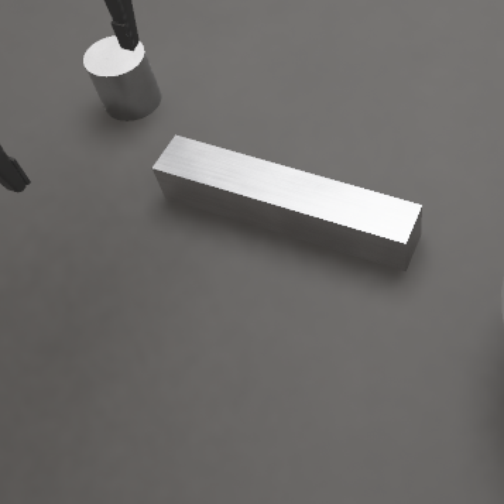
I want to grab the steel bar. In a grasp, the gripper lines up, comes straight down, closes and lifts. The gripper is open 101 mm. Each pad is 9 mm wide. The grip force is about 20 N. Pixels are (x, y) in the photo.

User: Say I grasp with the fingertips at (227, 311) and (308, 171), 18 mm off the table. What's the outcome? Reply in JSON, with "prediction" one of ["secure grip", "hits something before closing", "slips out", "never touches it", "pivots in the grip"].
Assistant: {"prediction": "secure grip"}
